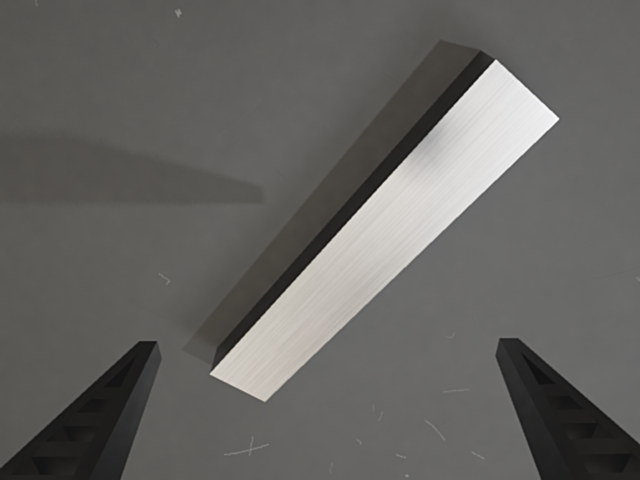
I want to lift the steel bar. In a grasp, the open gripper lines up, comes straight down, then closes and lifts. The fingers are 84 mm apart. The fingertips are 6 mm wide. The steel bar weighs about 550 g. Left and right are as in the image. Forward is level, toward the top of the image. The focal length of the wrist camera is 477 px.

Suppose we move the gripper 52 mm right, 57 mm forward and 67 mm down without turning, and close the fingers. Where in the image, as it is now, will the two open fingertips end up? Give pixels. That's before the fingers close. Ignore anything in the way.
[359, 56] and [635, 52]

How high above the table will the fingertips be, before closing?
5 mm

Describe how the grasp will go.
It slips out as the fingers close.
